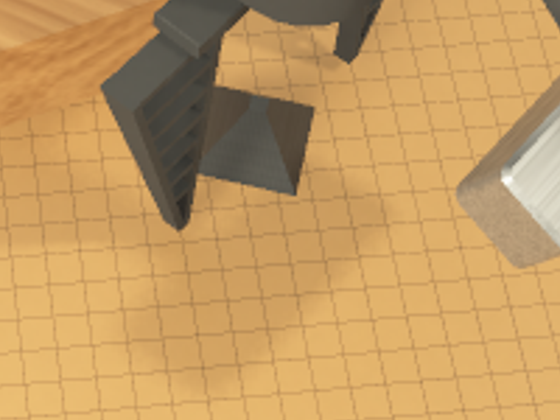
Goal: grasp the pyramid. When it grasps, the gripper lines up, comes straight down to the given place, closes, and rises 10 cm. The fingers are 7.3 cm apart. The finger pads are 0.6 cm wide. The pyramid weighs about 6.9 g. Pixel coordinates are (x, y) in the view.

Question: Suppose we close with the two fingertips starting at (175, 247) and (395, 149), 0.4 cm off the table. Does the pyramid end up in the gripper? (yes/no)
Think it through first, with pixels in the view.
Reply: Way in: clear.
Between the pads: nothing. They close 0.2 cm short of it.
Answer: no
